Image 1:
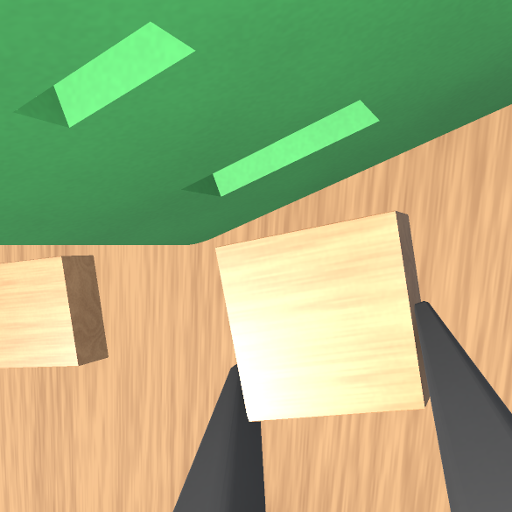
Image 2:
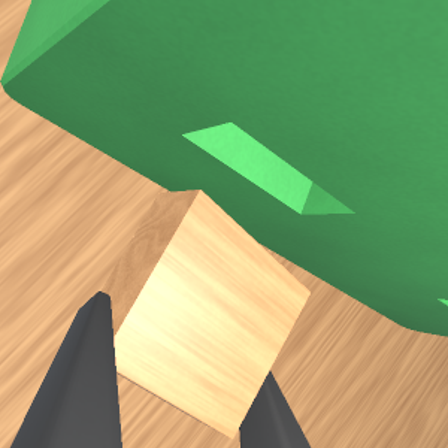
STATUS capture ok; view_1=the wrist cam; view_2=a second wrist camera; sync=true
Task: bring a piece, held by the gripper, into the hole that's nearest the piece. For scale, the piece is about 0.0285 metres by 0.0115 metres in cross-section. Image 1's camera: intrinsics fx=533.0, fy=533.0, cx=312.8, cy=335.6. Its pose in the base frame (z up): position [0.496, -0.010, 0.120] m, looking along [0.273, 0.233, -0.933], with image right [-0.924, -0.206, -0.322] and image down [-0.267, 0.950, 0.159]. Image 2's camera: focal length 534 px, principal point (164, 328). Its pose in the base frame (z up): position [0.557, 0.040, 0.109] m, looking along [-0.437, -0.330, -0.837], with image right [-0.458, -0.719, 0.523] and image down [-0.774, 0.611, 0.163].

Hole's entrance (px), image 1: (281, 154)
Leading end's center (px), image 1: (312, 230)
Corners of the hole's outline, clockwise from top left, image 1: (180, 189), (360, 99), (379, 120), (221, 196)
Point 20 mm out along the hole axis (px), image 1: (325, 279)
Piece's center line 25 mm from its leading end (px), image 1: (338, 385)
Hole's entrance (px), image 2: (271, 175)
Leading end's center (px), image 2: (237, 243)
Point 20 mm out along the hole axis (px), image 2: (229, 289)
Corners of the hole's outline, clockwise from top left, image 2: (181, 134), (231, 122), (355, 213), (300, 214)
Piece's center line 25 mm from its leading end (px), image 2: (163, 375)
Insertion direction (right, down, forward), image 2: [0.35, -0.94, 0.03]
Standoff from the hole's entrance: 12.0 mm
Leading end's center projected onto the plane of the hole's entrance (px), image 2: (262, 176)
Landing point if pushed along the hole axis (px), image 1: (286, 157)

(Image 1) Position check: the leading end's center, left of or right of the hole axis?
Right

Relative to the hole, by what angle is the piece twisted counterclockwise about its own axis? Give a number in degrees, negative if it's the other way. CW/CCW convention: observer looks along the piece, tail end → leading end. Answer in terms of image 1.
0.0

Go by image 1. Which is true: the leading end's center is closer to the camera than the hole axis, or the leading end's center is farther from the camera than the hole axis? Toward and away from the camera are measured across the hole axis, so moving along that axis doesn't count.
Farther

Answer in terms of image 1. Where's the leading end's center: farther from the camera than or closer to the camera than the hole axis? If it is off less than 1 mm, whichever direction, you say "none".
Farther

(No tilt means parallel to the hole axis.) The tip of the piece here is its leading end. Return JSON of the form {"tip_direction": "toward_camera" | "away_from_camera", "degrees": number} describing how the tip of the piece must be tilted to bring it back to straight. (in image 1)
{"tip_direction": "away_from_camera", "degrees": 3.6}

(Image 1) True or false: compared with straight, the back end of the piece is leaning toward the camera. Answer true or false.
false

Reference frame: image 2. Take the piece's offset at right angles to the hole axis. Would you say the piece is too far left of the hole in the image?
Yes
